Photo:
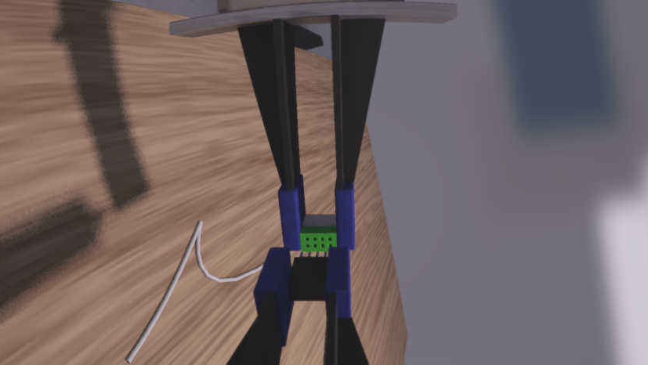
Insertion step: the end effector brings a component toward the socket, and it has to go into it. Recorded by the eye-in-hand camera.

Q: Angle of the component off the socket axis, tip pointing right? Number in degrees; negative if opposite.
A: -1
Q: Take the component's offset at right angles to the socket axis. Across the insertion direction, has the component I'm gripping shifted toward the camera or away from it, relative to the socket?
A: It has shifted away from the camera.
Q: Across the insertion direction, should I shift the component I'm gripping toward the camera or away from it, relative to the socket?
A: I should shift it toward the camera.
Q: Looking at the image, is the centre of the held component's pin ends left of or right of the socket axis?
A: Left
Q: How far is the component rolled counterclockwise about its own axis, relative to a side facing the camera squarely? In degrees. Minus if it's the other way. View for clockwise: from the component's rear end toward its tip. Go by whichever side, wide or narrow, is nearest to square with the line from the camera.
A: +11
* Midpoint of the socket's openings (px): (318, 242)
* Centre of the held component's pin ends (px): (314, 256)
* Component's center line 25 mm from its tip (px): (309, 288)
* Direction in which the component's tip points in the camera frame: [-0.01, -0.37, 0.93]
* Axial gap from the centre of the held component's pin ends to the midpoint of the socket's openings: 8.5 mm
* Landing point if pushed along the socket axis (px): (315, 247)
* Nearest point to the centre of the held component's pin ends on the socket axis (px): (316, 251)
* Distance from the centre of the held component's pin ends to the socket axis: 2.7 mm
